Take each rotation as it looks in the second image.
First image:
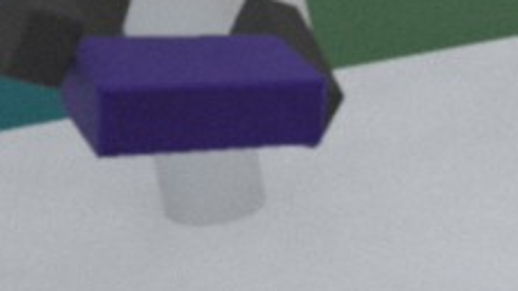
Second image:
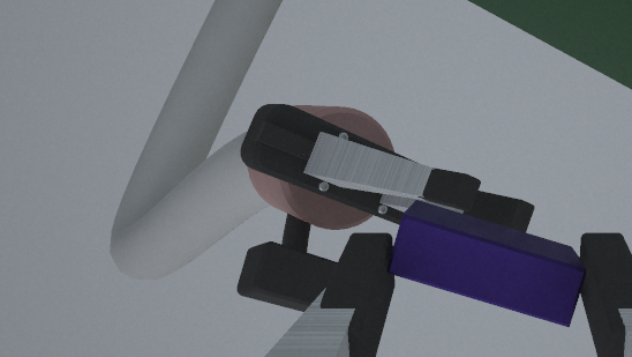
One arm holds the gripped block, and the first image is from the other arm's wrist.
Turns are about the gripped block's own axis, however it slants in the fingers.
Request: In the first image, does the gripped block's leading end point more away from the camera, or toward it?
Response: toward
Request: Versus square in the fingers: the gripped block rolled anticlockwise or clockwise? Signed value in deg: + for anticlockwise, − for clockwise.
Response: -16.9
